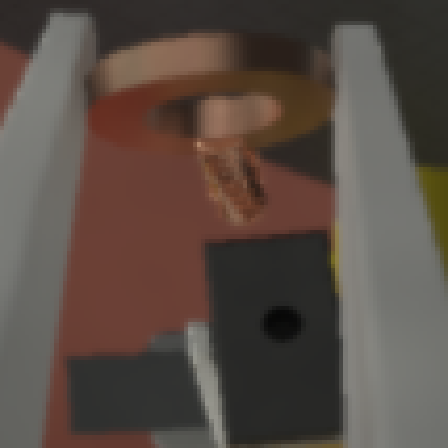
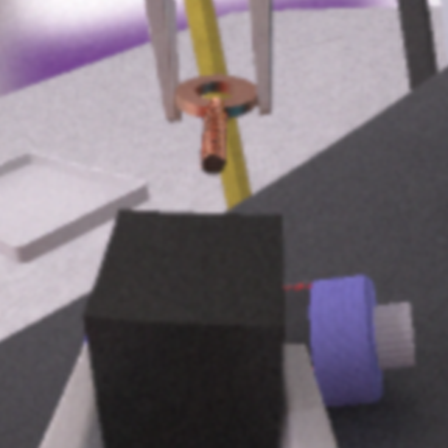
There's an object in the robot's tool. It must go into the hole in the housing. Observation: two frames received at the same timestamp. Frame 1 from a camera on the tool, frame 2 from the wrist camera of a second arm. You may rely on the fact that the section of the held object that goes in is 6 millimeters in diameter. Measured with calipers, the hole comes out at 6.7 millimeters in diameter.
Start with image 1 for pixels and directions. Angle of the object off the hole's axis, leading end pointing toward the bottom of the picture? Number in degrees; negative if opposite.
0
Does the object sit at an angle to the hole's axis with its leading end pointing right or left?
Right
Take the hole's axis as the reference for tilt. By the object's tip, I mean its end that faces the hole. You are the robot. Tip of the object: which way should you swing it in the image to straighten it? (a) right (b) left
b
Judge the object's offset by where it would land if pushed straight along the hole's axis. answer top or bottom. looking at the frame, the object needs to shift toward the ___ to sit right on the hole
bottom
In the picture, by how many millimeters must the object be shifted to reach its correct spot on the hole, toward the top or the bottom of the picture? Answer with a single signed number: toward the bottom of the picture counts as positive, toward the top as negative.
+6.1 mm
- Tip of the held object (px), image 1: (241, 202)
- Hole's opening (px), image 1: (282, 323)
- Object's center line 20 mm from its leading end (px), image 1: (227, 154)
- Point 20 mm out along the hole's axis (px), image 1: (281, 304)
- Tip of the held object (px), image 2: (212, 164)
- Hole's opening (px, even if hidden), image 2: (209, 323)
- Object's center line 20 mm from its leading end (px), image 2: (215, 124)
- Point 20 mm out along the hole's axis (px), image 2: (217, 245)
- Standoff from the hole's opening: 60.1 mm
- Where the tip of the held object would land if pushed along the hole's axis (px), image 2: (185, 354)
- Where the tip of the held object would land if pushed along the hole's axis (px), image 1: (255, 289)
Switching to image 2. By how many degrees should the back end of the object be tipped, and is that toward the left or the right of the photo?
2°, toward the right.
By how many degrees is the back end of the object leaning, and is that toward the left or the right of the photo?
2°, toward the left.
